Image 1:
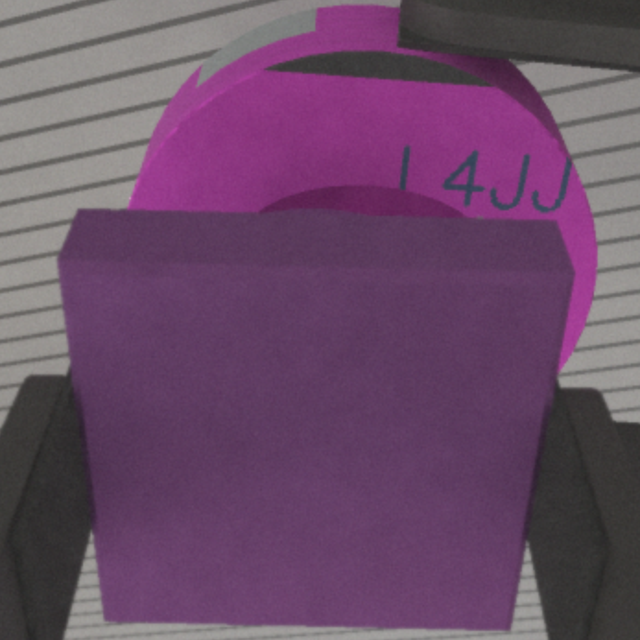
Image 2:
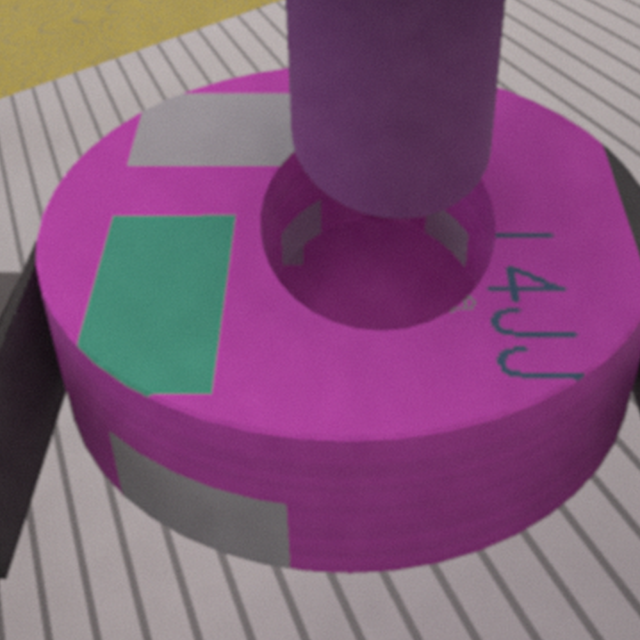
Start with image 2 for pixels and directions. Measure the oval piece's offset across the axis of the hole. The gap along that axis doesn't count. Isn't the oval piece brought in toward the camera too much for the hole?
No
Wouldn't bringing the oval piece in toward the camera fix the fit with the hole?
Yes
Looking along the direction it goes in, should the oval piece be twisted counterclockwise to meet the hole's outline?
No.
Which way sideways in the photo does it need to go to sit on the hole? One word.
left
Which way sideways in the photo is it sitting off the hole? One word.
right
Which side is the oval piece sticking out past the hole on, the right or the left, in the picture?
right
